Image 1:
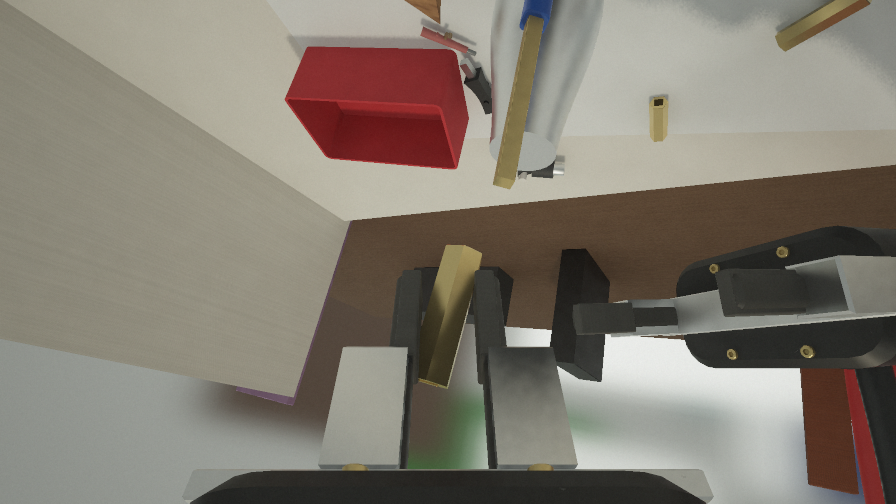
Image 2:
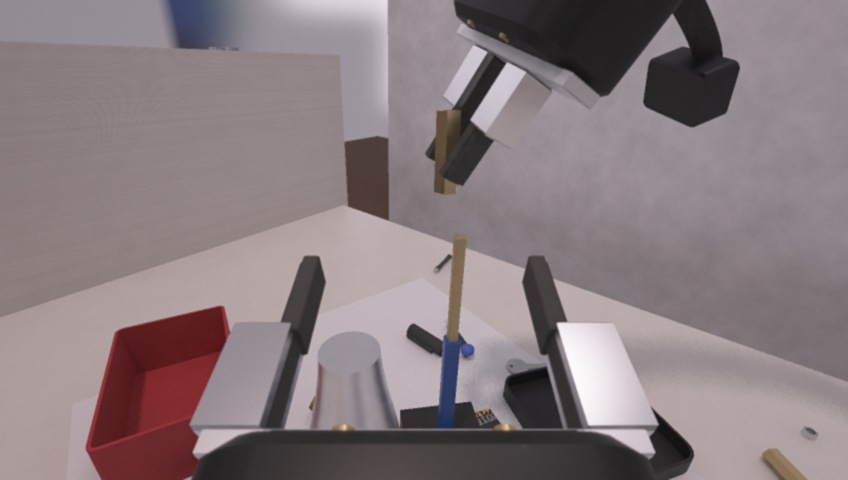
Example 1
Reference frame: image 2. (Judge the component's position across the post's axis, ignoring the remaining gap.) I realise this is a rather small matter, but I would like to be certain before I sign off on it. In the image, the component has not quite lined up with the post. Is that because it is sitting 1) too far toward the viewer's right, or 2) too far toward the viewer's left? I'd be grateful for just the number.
2

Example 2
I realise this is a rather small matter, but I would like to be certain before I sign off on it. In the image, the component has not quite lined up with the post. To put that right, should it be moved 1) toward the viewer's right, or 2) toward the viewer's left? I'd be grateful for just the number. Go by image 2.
1

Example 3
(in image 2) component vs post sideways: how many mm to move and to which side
10.1 mm, right

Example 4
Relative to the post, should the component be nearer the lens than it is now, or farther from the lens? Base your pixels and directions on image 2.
Nearer

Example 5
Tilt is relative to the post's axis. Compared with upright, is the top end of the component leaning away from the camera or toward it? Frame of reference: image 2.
away

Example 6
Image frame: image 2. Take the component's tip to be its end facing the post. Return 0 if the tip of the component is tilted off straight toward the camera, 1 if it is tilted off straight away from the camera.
0

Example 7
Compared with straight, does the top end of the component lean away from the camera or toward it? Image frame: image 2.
away
